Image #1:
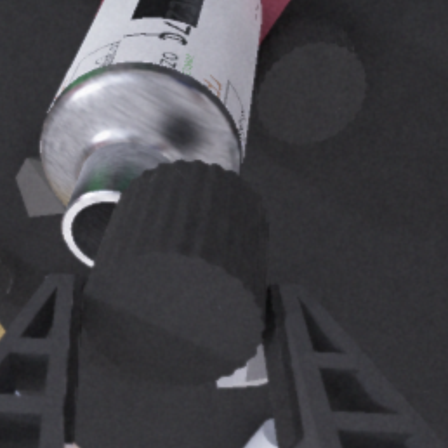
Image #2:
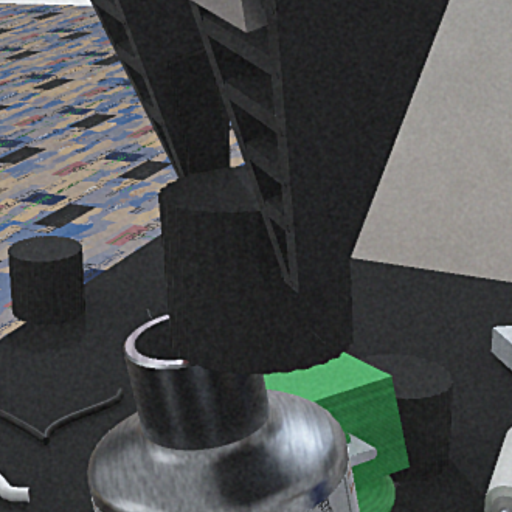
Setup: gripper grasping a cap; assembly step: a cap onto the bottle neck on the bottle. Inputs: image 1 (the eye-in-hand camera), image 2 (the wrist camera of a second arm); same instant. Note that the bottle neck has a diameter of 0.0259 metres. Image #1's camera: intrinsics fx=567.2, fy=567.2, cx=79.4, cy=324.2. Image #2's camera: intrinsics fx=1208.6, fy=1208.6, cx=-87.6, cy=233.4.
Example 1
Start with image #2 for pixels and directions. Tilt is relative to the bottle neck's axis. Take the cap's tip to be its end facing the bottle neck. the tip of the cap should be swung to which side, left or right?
right

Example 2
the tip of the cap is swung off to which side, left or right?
left

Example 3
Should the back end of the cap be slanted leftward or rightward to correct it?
It should be slanted leftward.

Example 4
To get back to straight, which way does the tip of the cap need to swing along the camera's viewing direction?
Away from the camera

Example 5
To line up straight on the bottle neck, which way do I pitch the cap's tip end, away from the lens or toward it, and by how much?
Away from the lens, 2.9°

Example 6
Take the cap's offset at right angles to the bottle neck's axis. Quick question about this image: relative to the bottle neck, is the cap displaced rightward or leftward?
It's displaced rightward.

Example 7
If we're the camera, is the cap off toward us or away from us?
toward us

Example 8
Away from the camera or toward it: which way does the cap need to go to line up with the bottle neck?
away
